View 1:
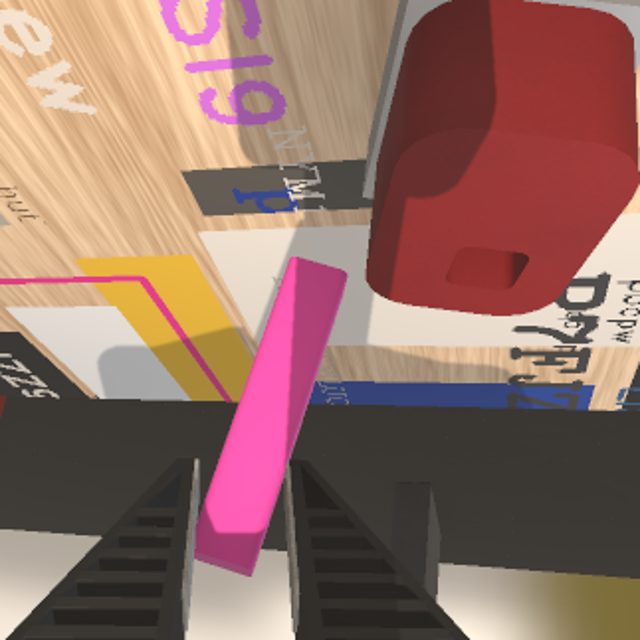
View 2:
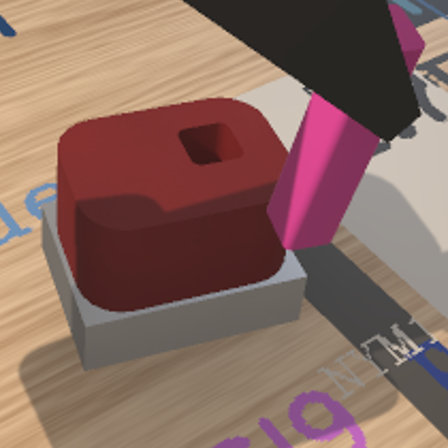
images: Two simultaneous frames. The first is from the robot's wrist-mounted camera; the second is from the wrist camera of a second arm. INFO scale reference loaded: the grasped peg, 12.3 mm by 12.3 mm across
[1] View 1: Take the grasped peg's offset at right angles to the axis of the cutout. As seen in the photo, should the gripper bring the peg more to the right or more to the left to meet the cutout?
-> It should bring it more to the right.
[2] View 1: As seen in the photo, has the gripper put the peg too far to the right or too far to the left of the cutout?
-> It has put it too far to the left.
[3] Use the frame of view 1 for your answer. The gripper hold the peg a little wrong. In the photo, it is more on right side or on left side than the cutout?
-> Left side
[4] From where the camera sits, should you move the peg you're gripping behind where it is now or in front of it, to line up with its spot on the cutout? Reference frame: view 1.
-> In front
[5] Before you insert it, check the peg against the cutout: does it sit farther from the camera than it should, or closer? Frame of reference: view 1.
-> Farther
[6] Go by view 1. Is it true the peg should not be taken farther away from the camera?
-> Yes
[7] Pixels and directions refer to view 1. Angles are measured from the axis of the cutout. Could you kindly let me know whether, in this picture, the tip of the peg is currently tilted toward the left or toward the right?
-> The tip is tilted toward the right.
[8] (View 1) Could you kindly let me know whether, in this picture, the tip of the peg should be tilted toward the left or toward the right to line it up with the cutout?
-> The tip should be tilted toward the left.
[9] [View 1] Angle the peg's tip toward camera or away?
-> away
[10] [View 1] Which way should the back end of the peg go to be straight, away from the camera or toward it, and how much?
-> Toward the camera, 2 degrees.
